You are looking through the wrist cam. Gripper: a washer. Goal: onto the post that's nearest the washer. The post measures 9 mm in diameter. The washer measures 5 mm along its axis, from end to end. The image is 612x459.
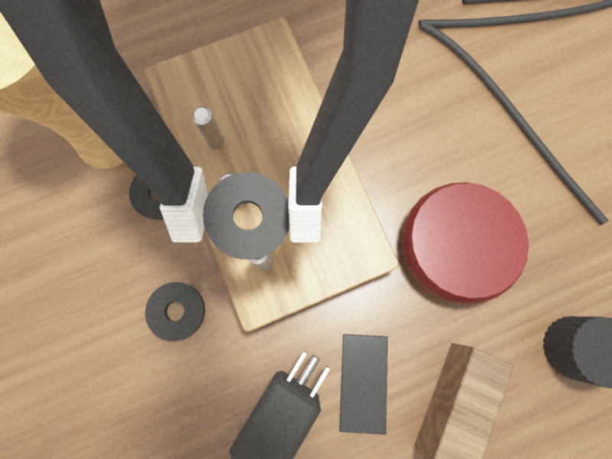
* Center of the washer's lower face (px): [247, 217]
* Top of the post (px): [257, 253]
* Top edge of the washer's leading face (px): [248, 175]
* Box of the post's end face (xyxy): [249, 245, 264, 260]
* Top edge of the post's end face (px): [257, 245]
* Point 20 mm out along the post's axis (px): [251, 245]
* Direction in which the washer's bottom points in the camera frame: [-0.14, 0.12, 0.98]
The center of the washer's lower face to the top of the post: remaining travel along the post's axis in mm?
Can't tell exactly from nearly end-on: probably 24 to 43 mm. A look from the side would help.
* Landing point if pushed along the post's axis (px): [257, 233]
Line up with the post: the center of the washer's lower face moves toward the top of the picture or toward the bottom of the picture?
Down
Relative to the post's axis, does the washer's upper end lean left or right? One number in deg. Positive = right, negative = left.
8
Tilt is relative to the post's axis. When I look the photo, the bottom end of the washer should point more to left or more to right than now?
right
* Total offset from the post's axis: 8.6 mm
